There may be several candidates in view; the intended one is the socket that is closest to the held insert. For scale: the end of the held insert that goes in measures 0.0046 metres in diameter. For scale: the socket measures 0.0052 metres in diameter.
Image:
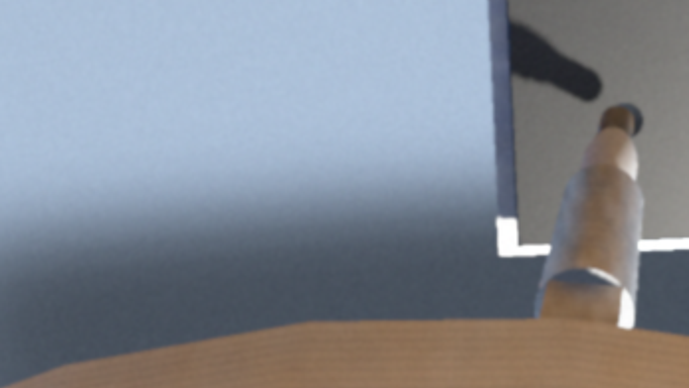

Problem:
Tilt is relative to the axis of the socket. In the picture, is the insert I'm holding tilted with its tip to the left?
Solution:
No
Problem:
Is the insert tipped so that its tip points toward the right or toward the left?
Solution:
Its tip points toward the right.
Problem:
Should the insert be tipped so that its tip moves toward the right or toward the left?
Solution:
Its tip should move toward the left.
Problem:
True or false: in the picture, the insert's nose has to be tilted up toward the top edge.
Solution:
False
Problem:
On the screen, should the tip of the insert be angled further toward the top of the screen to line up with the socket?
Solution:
No
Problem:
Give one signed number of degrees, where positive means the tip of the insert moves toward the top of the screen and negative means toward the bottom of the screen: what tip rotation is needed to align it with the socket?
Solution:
-11
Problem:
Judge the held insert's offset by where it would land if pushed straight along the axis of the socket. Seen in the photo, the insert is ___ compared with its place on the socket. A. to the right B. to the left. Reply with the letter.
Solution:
B
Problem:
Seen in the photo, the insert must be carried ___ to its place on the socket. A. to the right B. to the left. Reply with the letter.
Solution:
A
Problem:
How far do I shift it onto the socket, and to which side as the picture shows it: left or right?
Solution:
1.6 mm to the right
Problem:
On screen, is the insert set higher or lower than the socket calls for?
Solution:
higher
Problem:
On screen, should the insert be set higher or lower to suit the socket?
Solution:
lower
